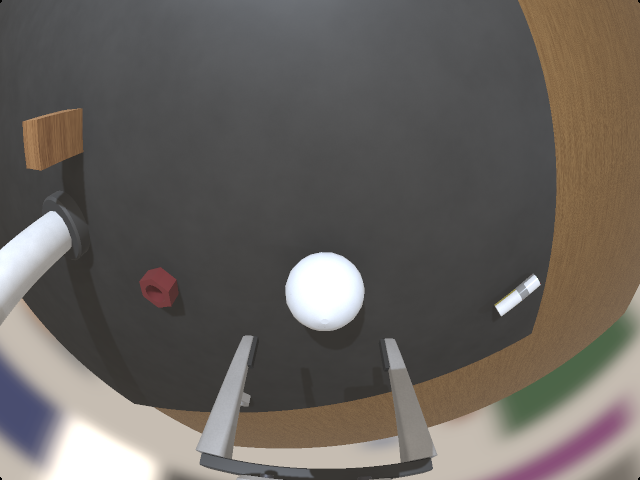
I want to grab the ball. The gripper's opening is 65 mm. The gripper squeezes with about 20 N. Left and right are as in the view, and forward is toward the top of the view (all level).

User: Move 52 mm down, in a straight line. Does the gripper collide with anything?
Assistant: No.

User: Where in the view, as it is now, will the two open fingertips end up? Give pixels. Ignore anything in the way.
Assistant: (273, 278) and (367, 280)

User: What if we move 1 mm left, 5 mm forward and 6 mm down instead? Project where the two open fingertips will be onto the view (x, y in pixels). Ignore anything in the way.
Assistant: (257, 323) and (377, 325)

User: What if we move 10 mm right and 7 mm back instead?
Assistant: (277, 347) and (393, 347)
